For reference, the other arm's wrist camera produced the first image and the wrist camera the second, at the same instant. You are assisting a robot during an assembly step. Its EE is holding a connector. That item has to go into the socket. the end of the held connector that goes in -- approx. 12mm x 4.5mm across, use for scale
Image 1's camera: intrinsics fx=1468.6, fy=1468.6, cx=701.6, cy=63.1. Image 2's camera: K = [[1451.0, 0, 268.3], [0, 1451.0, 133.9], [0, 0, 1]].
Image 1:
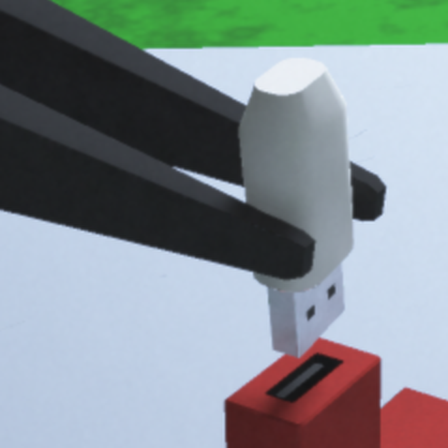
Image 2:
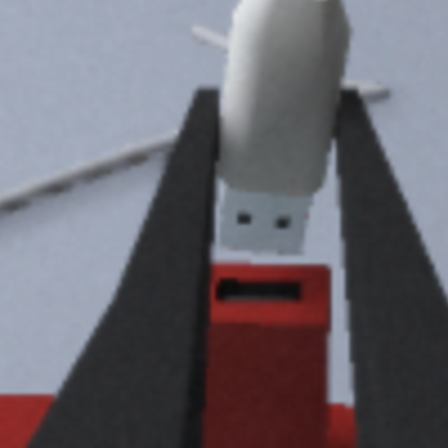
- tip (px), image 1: (309,330)
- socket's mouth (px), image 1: (305,377)
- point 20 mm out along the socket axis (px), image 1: (304,253)
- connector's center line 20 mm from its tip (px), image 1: (300,213)
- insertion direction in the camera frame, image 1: [-0.09, 0.93, 0.35]
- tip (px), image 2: (259,243)
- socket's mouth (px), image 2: (259,290)
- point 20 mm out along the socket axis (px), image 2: (257,177)
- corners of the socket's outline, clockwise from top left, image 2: (216,278), (303,280), (302,303), (214,301)
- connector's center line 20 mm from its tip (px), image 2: (277,124)
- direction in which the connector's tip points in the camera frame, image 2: [-0.12, 0.83, 0.54]
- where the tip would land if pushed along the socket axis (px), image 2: (259,287)
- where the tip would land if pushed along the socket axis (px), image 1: (309,378)

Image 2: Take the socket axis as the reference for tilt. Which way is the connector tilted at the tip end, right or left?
Left

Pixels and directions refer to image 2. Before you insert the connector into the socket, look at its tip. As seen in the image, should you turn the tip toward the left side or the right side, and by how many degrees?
The right side, 7.5 degrees

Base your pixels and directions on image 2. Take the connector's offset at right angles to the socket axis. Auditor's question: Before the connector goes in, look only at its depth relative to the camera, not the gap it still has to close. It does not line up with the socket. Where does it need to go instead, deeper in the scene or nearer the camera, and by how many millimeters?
Nearer the camera, 0.8 mm

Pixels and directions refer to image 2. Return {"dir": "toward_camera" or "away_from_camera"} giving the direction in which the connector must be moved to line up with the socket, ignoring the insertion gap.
{"dir": "toward_camera"}

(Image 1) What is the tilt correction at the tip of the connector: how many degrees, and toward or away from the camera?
7.0° toward the camera

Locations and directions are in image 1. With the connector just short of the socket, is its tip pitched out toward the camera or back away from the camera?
Back away from the camera
